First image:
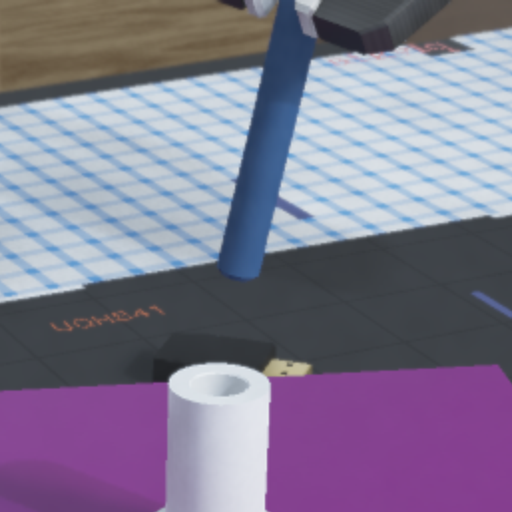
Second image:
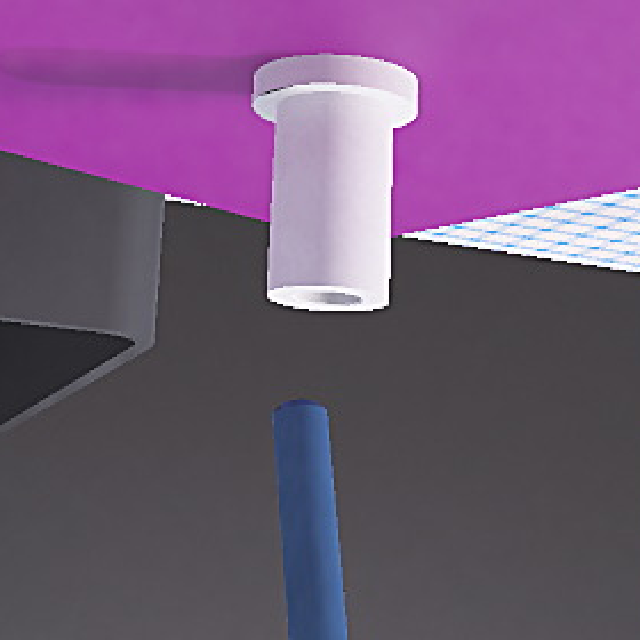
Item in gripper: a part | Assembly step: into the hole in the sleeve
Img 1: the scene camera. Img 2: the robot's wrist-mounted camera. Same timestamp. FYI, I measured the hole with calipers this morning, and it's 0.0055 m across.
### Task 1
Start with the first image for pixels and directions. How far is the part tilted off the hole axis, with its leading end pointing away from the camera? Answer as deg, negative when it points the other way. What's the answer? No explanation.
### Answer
-3
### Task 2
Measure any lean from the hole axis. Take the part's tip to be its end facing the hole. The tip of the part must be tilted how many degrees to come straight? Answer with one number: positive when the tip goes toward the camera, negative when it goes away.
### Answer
-3°
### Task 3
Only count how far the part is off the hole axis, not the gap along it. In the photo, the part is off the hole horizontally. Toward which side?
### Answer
The right side
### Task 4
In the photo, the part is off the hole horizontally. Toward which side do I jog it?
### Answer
The left side
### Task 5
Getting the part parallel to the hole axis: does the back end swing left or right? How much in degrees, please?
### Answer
11 degrees left
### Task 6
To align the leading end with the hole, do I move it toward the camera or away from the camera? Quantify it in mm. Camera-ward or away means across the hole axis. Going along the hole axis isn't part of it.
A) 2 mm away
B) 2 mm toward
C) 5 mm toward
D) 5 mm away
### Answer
C
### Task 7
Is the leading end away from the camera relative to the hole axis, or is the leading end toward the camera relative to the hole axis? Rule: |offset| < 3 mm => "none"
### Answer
away
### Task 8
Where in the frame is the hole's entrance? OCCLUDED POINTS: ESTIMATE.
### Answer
[219, 383]
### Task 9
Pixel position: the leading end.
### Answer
[236, 275]
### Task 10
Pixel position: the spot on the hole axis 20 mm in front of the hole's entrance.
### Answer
[225, 188]
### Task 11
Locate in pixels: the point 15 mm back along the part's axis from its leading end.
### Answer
[271, 128]
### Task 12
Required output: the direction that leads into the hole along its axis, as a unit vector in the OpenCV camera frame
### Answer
[0.00, 0.90, 0.44]
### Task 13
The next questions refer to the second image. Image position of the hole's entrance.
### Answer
[327, 298]
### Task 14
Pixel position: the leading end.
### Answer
[298, 405]
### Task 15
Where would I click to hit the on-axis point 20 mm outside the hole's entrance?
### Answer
[317, 557]
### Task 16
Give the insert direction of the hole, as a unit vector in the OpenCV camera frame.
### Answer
[0.07, -0.92, 0.37]
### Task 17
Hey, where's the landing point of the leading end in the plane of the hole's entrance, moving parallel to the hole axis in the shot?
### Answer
[303, 284]
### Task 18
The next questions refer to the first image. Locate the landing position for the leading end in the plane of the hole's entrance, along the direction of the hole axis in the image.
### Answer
[233, 363]
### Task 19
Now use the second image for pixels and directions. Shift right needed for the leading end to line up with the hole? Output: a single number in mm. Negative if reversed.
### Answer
2
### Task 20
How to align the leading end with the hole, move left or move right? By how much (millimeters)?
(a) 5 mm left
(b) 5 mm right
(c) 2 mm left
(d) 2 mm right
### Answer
d
